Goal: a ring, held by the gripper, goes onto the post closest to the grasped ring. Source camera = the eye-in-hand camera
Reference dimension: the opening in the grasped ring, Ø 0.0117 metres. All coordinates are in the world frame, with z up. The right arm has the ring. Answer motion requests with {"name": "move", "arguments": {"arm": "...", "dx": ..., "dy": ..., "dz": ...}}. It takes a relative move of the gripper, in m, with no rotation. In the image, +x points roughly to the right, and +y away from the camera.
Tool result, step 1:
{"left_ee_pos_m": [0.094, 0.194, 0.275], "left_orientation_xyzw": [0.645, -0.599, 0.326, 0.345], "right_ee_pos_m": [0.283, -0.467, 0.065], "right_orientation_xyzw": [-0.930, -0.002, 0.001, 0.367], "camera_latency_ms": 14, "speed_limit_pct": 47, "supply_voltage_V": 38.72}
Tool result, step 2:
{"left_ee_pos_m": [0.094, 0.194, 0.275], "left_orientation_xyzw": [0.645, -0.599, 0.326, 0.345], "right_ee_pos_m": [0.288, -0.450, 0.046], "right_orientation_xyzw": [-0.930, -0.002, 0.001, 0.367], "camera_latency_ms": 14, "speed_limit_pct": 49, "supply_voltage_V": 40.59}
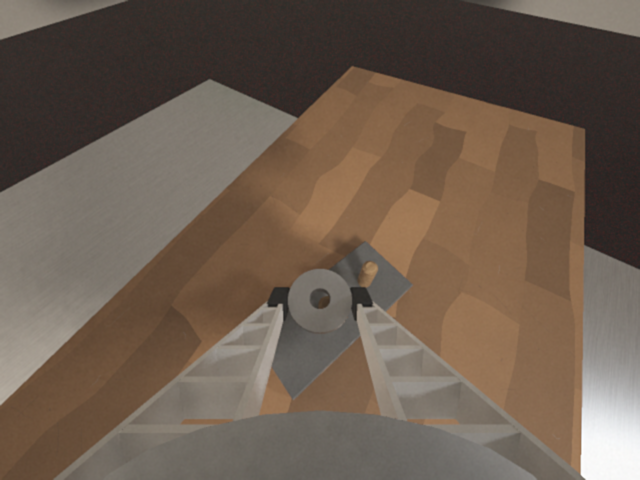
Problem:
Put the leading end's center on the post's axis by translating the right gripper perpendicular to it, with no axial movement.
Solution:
{"name": "move", "arguments": {"arm": "right", "dx": 0.004, "dy": 0.001, "dz": 0.000}}
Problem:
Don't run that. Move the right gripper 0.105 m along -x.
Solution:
{"name": "move", "arguments": {"arm": "right", "dx": -0.105, "dy": 0.000, "dz": 0.000}}
